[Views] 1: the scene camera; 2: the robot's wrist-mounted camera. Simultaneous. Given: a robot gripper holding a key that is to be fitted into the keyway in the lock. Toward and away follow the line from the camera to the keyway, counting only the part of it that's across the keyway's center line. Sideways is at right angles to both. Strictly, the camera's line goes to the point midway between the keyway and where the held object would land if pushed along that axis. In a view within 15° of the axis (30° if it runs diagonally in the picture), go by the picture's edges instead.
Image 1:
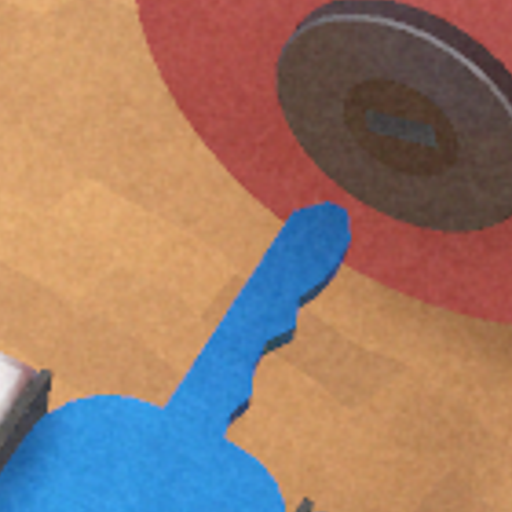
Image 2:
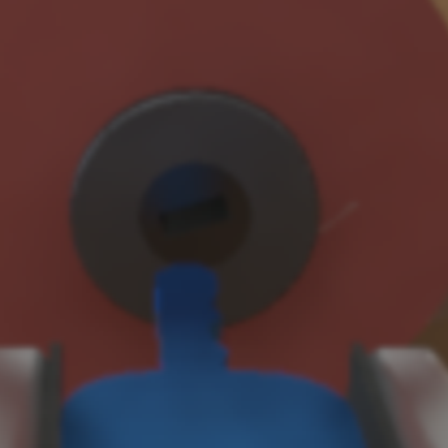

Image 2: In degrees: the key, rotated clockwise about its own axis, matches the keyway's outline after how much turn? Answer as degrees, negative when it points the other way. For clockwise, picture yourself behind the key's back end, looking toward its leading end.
-18
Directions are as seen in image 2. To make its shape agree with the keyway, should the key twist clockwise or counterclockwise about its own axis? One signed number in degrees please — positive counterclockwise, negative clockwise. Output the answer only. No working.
18
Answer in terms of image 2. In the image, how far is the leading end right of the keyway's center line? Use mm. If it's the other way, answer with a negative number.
-1.5
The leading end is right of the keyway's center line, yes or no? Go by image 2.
No
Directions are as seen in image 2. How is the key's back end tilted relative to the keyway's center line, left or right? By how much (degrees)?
1 deg right
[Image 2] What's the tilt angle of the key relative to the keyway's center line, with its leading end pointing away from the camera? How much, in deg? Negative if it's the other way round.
0
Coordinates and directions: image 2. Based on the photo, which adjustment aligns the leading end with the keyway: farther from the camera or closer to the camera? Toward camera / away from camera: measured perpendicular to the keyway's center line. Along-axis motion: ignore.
Closer
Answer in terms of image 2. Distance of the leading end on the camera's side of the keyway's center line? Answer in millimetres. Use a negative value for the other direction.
-2.9
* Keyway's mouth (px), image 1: [400, 128]
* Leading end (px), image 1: [336, 213]
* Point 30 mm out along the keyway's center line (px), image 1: [261, 334]
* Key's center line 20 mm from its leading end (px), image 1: [245, 355]
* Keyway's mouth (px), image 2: [195, 216]
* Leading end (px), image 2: [186, 274]
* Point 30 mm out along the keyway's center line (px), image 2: [204, 312]
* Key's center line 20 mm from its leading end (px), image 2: [196, 344]
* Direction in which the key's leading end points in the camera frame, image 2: [0.00, -0.42, 0.91]
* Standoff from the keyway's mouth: 11.0 mm
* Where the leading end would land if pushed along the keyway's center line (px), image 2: [183, 241]
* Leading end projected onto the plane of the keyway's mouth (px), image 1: [385, 141]
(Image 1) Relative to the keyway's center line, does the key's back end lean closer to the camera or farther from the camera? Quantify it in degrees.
1 deg closer
